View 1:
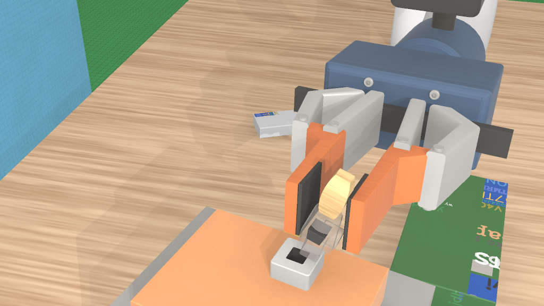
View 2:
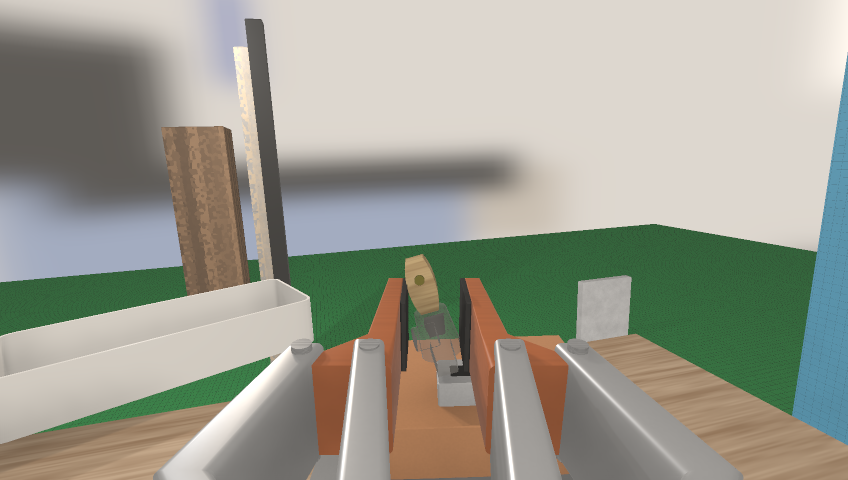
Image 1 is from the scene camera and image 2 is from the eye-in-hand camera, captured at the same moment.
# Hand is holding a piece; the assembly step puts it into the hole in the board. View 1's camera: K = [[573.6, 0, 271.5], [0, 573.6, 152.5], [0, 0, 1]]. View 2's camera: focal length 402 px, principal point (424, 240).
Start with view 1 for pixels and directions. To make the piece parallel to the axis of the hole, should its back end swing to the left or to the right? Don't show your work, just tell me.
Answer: Left
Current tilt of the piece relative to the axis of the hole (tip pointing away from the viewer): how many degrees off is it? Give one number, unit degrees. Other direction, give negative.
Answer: 4
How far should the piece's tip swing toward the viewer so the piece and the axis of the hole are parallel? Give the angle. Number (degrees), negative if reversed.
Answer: 4
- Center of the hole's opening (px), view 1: (298, 255)
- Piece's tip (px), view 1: (310, 252)
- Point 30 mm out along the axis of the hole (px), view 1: (301, 196)
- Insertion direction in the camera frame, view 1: [-0.02, 0.84, 0.55]
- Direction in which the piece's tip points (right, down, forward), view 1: [-0.25, 0.76, 0.60]
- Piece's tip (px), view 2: (448, 369)
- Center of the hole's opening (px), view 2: (460, 370)
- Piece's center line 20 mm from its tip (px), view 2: (432, 318)
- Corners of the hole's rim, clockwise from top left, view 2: (449, 365), (470, 364), (472, 375), (450, 376)
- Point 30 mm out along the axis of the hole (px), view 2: (458, 291)
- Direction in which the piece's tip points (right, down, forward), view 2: [0.28, 0.94, 0.21]
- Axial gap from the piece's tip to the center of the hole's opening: 2 mm
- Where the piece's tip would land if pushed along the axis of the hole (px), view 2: (448, 373)
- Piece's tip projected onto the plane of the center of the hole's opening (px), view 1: (310, 256)
